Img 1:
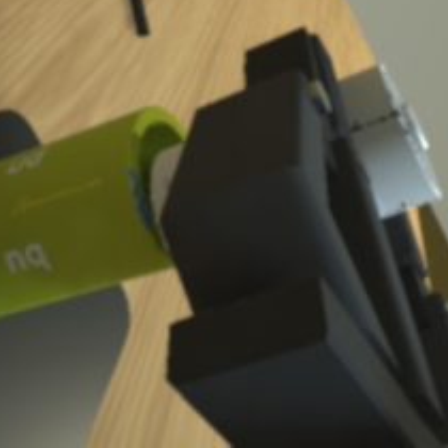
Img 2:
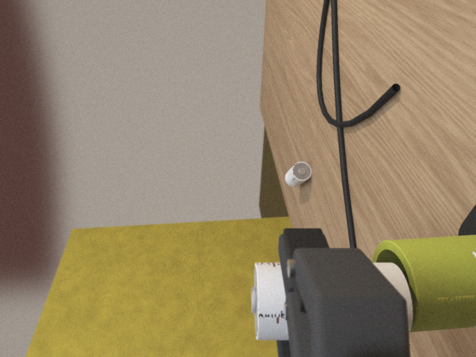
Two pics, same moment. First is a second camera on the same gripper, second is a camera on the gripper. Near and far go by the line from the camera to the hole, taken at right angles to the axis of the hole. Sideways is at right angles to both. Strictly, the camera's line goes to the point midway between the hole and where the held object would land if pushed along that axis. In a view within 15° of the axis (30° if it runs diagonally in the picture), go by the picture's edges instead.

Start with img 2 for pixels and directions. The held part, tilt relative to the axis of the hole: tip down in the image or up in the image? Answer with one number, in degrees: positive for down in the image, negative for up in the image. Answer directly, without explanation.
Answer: 4
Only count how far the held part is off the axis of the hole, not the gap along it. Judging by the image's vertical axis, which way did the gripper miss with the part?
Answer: Down
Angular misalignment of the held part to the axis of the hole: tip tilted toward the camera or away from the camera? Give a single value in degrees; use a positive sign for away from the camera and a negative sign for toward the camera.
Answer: -3
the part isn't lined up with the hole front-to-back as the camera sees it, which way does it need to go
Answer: back, away from the camera
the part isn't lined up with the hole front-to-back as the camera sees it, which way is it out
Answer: forward, toward the camera
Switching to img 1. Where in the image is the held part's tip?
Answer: [182, 213]
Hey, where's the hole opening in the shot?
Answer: [172, 180]
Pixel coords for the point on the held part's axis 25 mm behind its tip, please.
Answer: [291, 172]
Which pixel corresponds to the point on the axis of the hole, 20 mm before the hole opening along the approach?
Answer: [253, 154]
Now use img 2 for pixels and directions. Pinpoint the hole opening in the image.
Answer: [391, 284]
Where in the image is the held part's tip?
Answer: [395, 300]
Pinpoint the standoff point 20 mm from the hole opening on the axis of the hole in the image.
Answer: [340, 288]
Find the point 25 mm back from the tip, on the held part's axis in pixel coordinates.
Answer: [325, 300]
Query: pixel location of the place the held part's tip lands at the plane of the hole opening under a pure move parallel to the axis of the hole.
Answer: [403, 299]
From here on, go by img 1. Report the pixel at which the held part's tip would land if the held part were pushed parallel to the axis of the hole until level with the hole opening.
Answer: [170, 217]
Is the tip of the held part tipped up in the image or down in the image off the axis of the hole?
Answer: down
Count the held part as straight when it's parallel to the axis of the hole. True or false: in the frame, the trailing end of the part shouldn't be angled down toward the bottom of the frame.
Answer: False
